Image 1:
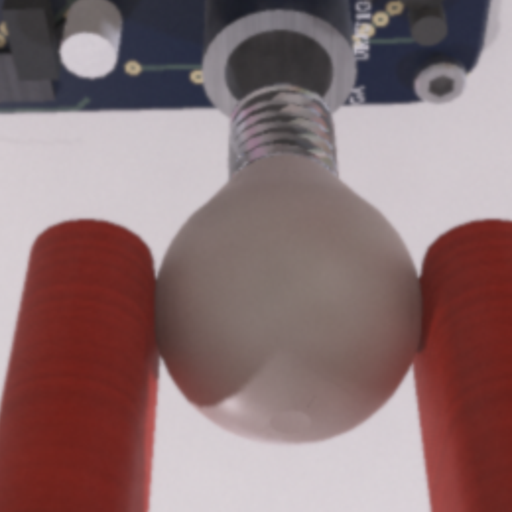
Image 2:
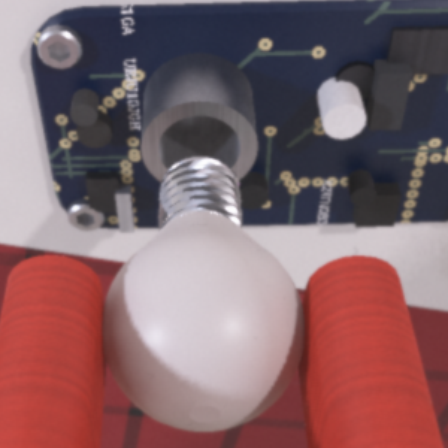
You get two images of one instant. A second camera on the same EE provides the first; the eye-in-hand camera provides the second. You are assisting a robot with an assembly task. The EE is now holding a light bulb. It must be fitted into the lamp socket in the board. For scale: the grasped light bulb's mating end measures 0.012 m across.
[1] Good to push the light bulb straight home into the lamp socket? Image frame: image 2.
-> Yes. It's lined up and straight, so push it straight in.
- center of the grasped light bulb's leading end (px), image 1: (281, 122)
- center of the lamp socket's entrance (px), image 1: (279, 74)
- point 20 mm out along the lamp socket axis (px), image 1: (282, 193)
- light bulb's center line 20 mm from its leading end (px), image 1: (285, 254)
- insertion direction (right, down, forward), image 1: [0.00, -0.73, 0.69]
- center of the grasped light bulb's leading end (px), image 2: (199, 185)
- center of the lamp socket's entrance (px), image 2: (199, 149)
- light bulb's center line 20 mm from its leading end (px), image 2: (201, 286)
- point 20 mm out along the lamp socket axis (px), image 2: (201, 240)
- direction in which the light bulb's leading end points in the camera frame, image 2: [0.00, -0.73, 0.69]
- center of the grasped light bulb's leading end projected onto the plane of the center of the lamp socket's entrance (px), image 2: (198, 149)
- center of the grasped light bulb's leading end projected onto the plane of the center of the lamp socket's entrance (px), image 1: (280, 74)
